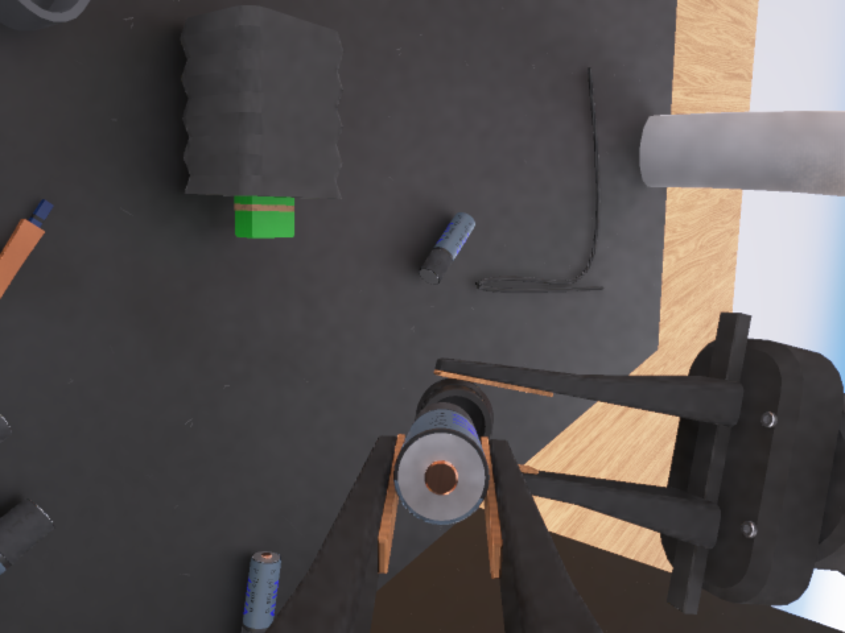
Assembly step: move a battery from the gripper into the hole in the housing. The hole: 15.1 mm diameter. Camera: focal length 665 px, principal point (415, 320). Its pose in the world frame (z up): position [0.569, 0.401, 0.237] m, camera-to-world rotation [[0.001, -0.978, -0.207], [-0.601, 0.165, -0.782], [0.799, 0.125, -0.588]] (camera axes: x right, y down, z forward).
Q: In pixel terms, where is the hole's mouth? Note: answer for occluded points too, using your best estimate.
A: (455, 425)
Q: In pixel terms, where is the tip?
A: (443, 434)
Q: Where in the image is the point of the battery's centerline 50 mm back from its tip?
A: (441, 476)
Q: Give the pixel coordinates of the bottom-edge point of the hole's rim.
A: (455, 455)
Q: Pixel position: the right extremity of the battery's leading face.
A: (475, 434)
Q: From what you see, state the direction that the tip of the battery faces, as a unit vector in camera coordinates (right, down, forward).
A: [0.05, 0.05, 1.00]
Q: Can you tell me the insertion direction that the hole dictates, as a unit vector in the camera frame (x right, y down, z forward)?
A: [0.04, 0.05, 1.00]
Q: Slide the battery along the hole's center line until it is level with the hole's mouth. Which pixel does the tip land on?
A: (443, 424)
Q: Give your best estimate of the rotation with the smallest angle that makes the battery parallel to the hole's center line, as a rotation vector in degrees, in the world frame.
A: [0, 0, 0]
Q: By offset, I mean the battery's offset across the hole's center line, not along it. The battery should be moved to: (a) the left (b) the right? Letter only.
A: b
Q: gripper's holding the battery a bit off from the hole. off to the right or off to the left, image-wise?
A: to the left
